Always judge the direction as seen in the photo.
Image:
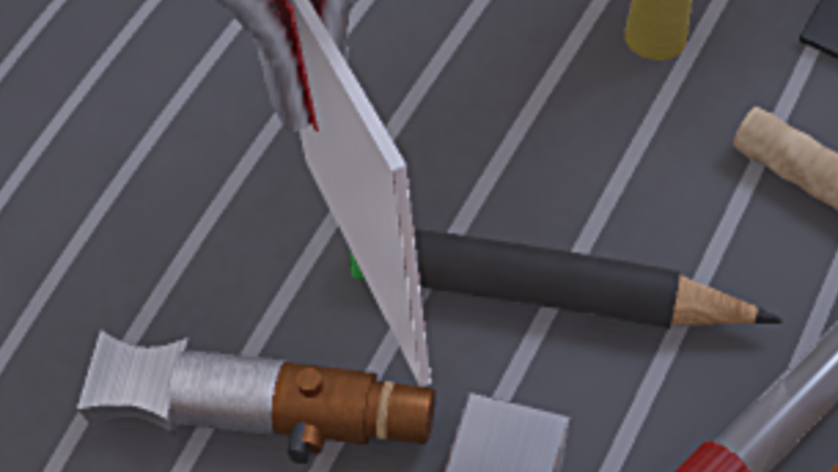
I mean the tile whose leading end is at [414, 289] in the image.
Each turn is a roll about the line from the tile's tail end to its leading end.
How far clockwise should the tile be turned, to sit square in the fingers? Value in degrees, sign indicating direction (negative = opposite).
-1
